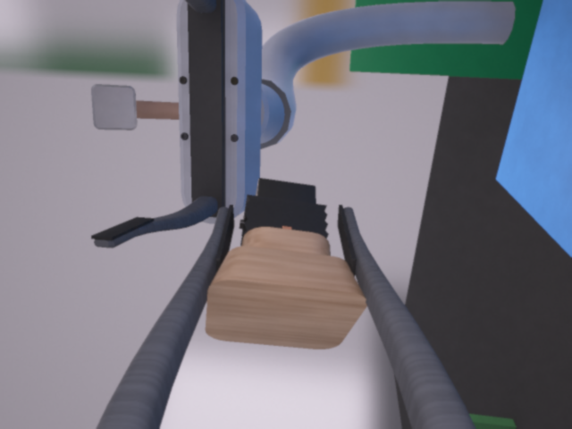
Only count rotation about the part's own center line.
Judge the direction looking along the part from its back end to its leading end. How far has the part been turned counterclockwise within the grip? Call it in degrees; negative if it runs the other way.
-10
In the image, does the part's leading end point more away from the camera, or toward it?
Away
